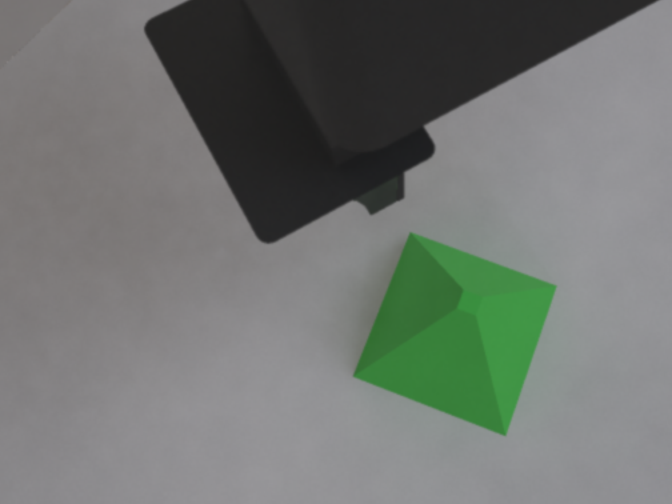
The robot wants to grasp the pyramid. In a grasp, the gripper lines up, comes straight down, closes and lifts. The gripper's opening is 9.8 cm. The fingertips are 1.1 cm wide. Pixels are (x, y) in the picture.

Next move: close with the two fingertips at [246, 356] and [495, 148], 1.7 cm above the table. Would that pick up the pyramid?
No
